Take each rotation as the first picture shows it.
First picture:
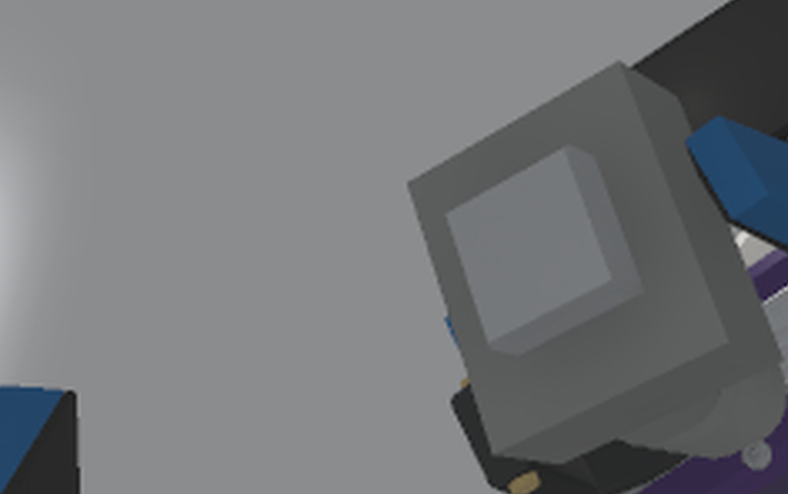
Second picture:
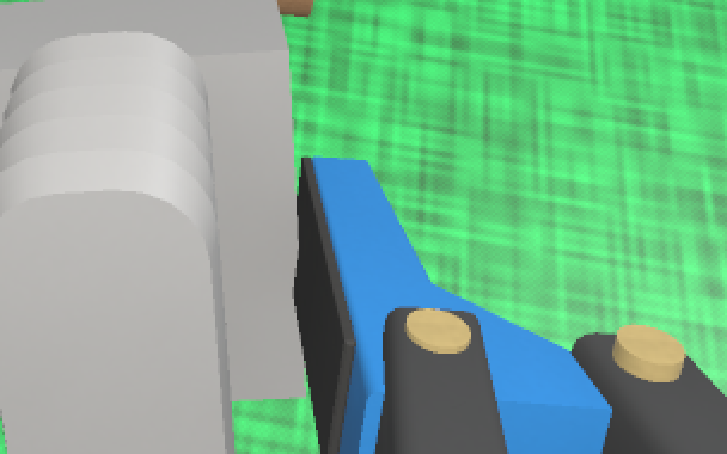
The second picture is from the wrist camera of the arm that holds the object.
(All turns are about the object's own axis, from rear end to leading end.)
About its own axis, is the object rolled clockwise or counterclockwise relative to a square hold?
clockwise
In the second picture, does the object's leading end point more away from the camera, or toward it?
away
